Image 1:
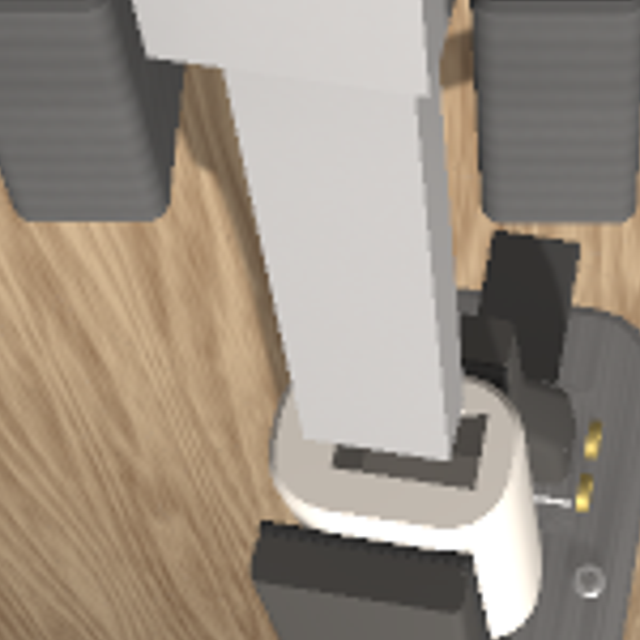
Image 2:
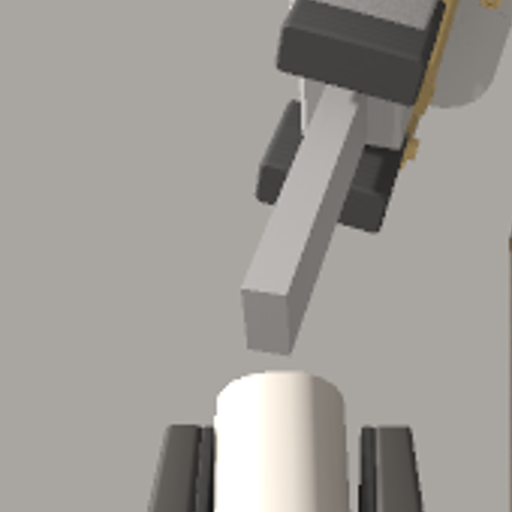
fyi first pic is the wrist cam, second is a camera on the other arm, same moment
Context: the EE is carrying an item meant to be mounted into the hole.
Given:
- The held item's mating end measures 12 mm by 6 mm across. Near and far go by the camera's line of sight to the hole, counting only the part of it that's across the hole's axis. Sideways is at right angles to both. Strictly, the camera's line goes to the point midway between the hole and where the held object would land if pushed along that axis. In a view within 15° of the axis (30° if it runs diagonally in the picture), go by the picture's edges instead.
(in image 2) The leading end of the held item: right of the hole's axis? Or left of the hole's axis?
left
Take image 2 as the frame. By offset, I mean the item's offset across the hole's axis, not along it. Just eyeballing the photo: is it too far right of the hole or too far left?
It's too far left.
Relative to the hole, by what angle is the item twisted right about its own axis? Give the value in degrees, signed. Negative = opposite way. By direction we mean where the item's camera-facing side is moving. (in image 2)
0
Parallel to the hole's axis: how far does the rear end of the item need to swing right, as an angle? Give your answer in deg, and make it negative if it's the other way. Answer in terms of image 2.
-16
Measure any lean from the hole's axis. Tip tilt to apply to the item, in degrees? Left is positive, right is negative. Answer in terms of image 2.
-16°
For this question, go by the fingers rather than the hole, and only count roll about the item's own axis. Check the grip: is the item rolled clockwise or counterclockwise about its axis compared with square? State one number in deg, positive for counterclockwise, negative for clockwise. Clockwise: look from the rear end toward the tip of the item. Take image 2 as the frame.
-10
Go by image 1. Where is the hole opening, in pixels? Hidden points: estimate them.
x=409, y=441
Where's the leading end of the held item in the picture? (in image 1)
x=384, y=418
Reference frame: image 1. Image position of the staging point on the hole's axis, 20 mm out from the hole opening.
x=385, y=373
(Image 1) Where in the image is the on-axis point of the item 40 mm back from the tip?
x=335, y=85
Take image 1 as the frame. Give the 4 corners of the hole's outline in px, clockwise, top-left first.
x=345, y=392, x=488, y=414, x=474, y=490, x=330, y=467
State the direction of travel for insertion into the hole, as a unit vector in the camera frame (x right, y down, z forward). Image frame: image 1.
[0.03, 0.19, 0.98]
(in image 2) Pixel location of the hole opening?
x=286, y=419
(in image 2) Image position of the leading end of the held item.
x=266, y=323
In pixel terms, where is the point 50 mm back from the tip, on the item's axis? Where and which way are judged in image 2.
x=350, y=103
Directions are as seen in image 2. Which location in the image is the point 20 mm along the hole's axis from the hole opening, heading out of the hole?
x=284, y=298
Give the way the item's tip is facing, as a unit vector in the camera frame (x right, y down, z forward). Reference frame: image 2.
[-0.23, 0.83, -0.51]
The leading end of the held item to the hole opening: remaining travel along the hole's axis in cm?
1.58 cm
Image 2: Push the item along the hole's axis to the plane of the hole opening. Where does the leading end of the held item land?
x=266, y=420
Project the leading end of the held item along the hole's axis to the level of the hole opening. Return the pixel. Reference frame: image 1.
x=403, y=467
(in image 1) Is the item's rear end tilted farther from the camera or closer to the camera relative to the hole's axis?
farther
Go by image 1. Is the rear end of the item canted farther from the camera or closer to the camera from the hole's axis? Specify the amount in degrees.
farther, 14°
